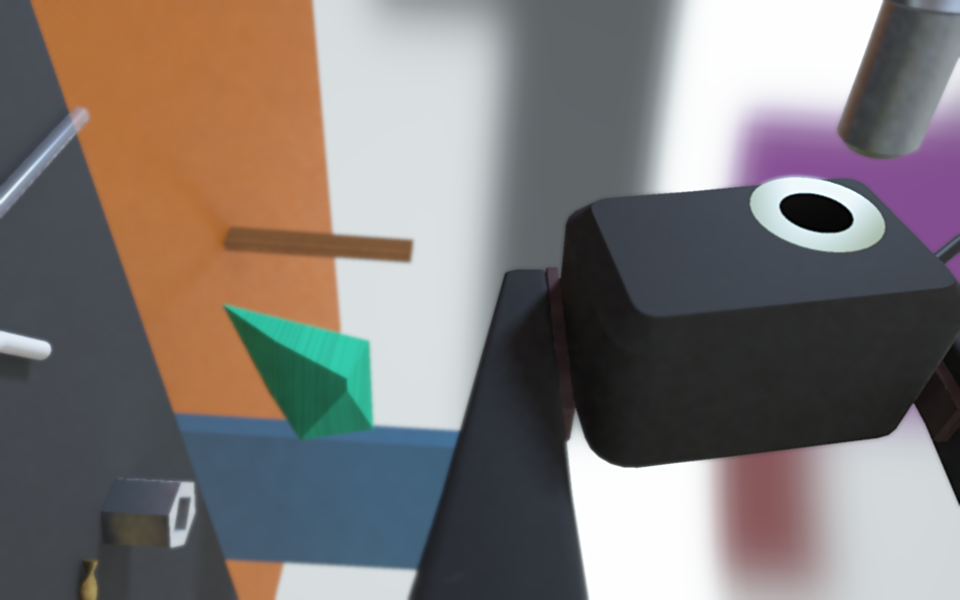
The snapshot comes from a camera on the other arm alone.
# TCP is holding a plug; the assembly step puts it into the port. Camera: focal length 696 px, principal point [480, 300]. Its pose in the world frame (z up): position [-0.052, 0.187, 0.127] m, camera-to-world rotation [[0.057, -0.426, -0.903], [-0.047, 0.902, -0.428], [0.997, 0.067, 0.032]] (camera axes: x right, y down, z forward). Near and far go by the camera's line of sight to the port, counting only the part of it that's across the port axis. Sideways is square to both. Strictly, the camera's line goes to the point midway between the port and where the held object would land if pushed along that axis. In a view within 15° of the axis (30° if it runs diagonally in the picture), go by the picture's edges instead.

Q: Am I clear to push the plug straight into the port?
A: Not yet. Shift the plug 2.1 mm left and 3.1 mm farther from the camera. Then guide it straight in.
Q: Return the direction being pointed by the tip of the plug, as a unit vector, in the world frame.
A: [-0.91, 0.40, 0.08]
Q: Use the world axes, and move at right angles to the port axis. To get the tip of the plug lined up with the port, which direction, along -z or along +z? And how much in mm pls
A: -z, 0.2 mm
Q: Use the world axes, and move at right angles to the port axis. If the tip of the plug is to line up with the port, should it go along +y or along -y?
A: -y
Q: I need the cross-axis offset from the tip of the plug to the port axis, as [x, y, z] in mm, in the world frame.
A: [-1.4, -3.5, -0.2]
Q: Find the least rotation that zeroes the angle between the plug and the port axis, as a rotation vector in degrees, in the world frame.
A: [0, 0, 2]
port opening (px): [815, 212]
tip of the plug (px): [873, 146]
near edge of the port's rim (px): [807, 231]
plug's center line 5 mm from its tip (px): [900, 79]
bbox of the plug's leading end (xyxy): [845, 133, 902, 159]
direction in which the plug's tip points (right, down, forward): [0.01, 0.76, 0.65]
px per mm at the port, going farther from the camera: 6.5
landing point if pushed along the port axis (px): [833, 239]
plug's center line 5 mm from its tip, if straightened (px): [901, 80]
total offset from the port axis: 3.7 mm
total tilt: 2°
